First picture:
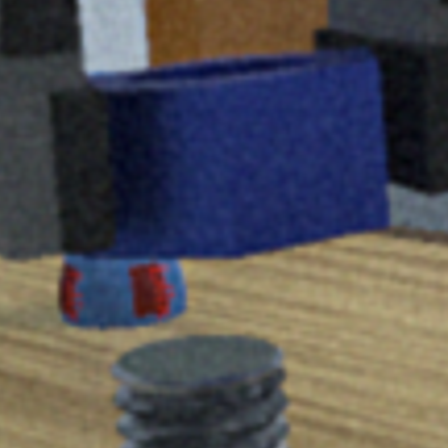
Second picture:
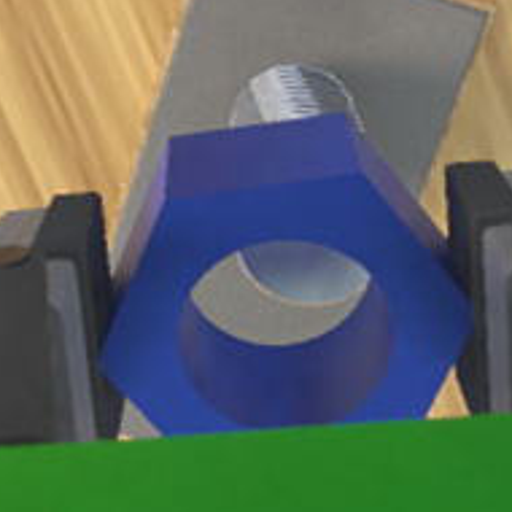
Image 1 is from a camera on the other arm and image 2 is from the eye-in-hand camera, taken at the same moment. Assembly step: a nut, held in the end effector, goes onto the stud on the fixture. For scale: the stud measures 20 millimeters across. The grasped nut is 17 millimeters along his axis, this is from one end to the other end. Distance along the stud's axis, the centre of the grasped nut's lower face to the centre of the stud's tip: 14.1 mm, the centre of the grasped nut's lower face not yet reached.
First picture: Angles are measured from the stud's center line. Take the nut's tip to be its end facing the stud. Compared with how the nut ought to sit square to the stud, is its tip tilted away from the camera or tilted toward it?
Toward it

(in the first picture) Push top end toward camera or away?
toward

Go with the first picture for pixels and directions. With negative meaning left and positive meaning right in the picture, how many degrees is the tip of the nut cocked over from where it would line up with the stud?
2°

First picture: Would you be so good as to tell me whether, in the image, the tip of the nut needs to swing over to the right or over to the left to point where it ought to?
It needs to swing 2° over to the left.

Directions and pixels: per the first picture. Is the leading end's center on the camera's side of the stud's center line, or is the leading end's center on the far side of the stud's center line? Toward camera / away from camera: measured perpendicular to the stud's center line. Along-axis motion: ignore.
Camera's side

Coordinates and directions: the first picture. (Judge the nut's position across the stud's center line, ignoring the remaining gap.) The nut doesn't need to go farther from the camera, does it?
Yes, it does.

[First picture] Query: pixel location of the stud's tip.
(197, 356)

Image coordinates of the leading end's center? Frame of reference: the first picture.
(237, 229)

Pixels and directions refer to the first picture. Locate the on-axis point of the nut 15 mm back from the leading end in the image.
(222, 88)

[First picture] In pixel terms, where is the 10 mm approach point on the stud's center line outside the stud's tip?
(190, 267)

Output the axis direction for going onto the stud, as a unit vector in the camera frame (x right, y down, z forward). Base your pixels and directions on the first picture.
[0.06, 0.95, 0.30]

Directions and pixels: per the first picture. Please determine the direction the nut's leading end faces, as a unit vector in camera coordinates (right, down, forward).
[0.10, 0.96, 0.26]

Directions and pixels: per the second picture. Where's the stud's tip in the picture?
(312, 234)

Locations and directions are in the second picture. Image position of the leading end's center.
(276, 260)

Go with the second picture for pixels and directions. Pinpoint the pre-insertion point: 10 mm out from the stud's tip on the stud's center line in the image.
(317, 267)

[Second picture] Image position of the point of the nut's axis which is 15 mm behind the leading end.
(284, 328)

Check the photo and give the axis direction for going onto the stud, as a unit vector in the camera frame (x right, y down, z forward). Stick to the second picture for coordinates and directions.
[0.03, -0.24, 0.97]

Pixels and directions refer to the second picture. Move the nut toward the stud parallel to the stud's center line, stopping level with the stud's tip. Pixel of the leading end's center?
(272, 213)

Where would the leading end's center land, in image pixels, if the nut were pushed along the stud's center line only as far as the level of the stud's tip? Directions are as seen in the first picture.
(245, 355)
